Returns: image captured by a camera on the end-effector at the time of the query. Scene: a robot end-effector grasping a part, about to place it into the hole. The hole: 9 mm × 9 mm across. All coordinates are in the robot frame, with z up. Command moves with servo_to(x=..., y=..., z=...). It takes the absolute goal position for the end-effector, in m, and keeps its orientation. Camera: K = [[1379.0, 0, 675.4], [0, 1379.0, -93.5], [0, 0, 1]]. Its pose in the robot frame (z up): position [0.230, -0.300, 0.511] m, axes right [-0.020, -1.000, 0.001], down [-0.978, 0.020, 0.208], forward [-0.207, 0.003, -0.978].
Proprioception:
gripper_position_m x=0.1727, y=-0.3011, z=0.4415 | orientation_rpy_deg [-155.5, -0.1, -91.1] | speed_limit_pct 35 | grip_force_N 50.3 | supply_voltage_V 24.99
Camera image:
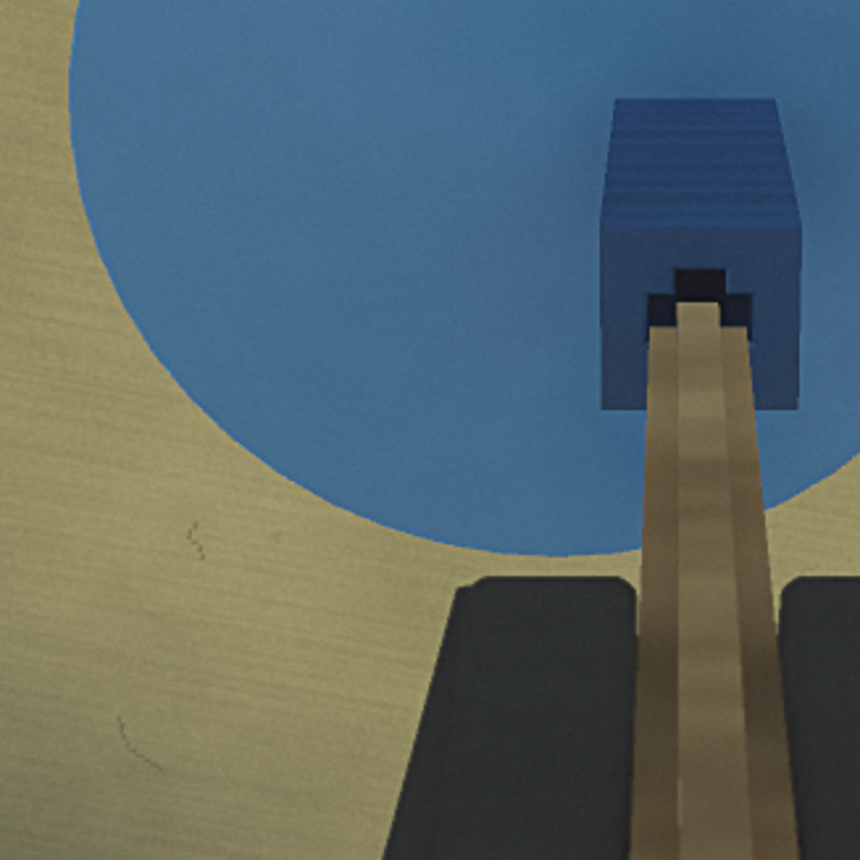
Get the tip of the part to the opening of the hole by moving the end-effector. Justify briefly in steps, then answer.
Now at x=0.1727, y=-0.3011, z=0.4415
Move by x=0.0000, y=-0.0003, z=-0.0043
x: 0.1727 + 0.0000 = 0.1727
y: -0.3011 - 0.0003 = -0.3014
z: 0.4415 - 0.0043 = 0.4372
=> servo_to(x=0.1727, y=-0.3014, z=0.4372)
